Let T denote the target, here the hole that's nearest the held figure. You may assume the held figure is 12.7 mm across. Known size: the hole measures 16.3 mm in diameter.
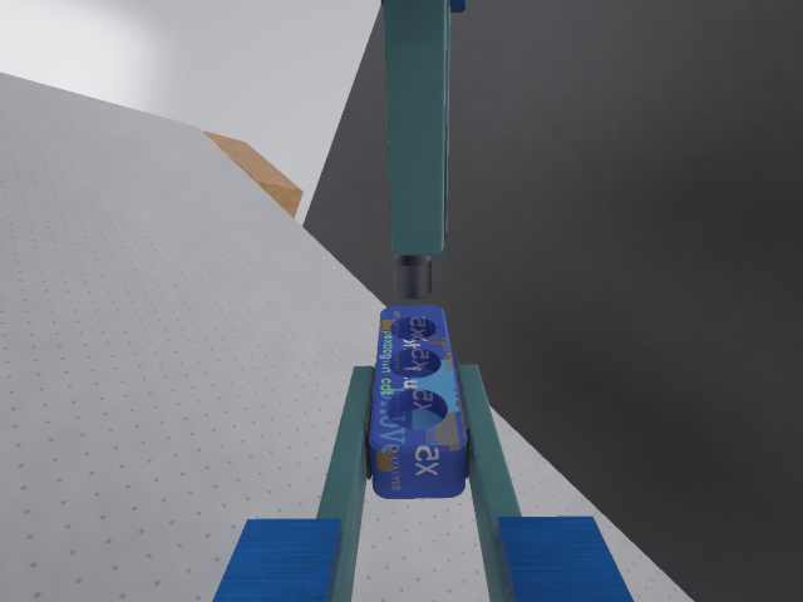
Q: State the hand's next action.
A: Tilt the held figure's tail end 2° further from the camera, pivoting on its leading end. Shift the held figure 0.0044 m nearer to the camera. Then slide it straight in.
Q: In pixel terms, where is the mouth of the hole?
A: (413, 328)
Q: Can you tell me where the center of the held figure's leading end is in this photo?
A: (413, 291)
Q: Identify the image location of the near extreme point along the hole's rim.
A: (413, 340)
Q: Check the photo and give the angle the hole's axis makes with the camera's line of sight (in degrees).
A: 61
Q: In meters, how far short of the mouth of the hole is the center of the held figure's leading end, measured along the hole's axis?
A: 0.0120 m
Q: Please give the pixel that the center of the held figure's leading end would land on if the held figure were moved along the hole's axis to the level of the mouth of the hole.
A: (413, 322)
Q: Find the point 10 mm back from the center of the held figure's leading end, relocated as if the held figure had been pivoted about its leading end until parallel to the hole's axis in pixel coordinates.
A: (412, 264)
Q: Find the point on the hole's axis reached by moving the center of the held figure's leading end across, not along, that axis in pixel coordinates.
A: (412, 296)
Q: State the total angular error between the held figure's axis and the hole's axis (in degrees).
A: 2
